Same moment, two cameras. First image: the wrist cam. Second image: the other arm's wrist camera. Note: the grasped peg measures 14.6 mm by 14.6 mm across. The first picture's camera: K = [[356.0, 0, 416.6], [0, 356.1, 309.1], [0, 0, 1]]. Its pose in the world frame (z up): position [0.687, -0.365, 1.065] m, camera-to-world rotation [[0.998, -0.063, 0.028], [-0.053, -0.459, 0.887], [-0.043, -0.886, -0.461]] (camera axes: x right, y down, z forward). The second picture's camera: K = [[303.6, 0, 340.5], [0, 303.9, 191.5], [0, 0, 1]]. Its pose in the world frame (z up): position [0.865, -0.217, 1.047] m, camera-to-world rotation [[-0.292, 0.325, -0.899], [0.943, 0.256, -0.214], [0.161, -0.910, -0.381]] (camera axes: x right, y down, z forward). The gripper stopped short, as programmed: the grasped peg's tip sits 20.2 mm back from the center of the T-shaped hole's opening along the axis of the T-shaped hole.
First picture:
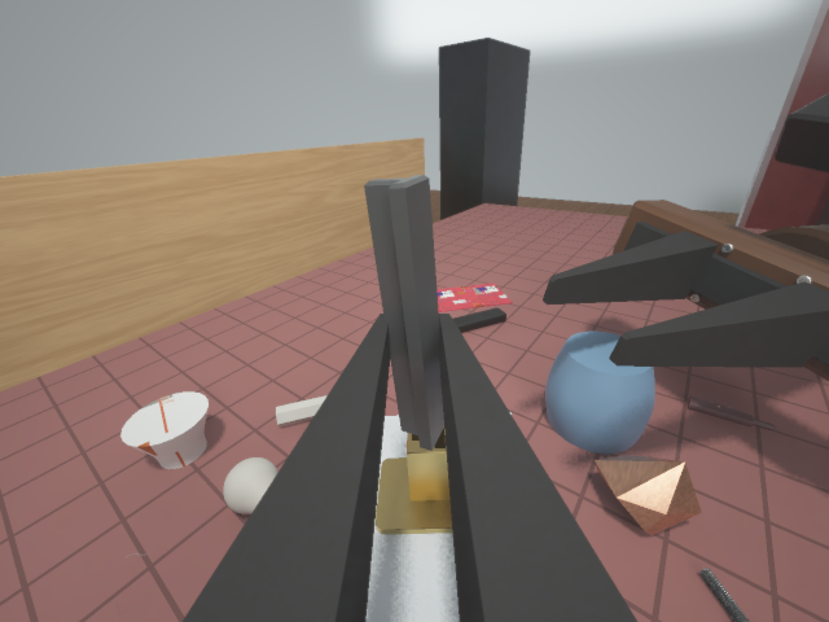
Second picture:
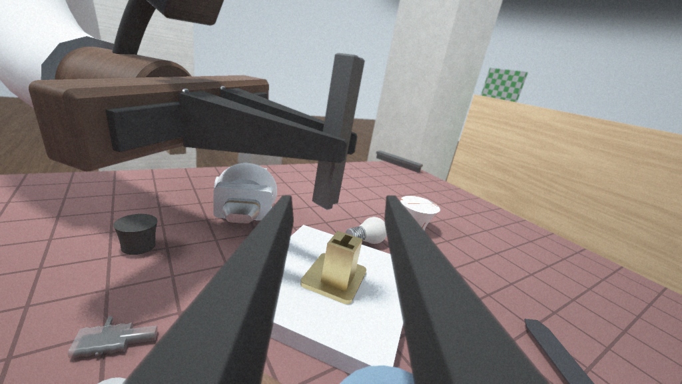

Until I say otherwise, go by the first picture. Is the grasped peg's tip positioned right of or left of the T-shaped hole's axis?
Left

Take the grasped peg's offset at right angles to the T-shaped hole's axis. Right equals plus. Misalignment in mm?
-2.5 mm

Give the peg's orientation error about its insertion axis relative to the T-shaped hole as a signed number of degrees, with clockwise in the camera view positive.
25°

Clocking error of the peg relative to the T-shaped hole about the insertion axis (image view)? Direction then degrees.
CW 25 deg

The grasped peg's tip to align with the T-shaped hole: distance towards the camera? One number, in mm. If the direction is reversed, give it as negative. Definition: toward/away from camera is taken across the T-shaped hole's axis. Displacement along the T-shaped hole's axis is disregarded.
-17.4
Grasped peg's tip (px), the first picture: (421,432)
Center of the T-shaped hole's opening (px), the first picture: (428,435)
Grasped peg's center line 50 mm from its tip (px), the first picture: (408,317)
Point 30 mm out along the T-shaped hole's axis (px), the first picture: (425,382)
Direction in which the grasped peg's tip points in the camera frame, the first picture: [0.09, 0.88, 0.46]
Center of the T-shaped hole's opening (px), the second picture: (345,240)
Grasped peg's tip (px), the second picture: (327,204)
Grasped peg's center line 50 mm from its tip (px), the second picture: (340,129)
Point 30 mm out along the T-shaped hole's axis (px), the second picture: (353,200)
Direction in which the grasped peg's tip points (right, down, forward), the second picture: [-0.18, 0.92, 0.34]
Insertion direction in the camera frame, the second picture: [-0.16, 0.91, 0.38]
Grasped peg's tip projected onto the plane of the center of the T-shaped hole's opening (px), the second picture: (323,231)
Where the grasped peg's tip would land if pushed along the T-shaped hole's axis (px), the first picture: (423,469)

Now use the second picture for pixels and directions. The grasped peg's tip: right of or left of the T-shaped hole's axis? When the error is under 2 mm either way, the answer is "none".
Left

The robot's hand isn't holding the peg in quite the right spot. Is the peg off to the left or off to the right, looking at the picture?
It's off to the left.

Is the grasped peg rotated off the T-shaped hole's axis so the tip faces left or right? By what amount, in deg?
Left, 1°
